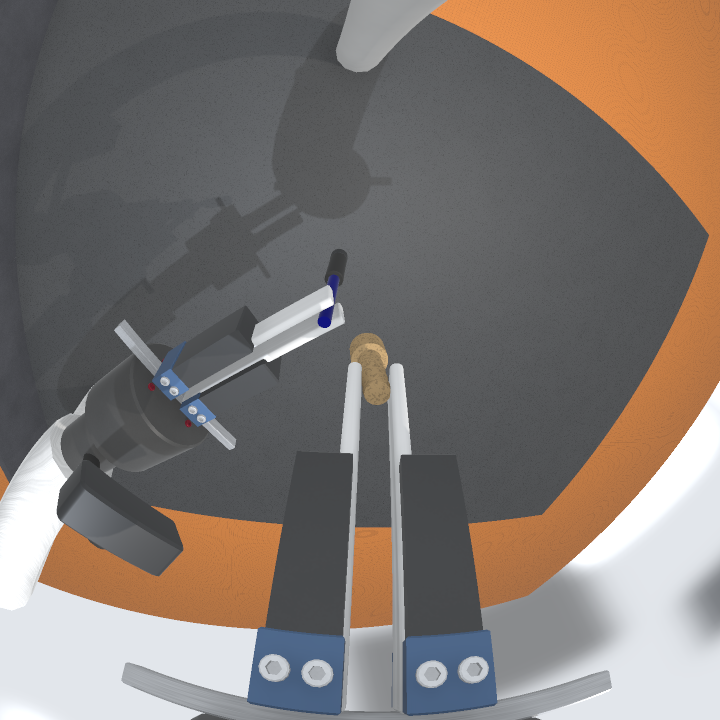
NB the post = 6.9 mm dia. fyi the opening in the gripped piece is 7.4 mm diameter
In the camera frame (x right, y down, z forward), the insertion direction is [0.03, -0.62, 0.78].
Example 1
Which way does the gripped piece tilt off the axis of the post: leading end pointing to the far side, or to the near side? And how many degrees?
Far side, 15°

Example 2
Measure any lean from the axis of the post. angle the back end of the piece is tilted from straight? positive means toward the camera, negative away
+15°

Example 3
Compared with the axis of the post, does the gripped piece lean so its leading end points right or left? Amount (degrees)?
Left, 4°

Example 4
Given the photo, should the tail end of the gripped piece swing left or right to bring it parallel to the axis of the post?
Left

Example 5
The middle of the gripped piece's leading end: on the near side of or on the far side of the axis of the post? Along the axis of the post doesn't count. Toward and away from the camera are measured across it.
Far side

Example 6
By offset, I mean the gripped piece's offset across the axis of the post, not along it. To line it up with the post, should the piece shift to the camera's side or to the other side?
the camera's side
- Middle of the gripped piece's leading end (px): [366, 348]
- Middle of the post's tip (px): [324, 322]
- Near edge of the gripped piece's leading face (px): [368, 332]
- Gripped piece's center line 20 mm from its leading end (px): [371, 366]
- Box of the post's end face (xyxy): [317, 316, 331, 328]
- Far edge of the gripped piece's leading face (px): [364, 364]
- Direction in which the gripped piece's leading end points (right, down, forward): [-0.07, -0.40, 0.91]
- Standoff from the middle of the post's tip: 12.0 mm
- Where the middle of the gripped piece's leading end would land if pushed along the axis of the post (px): [367, 334]
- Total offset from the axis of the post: 22.5 mm
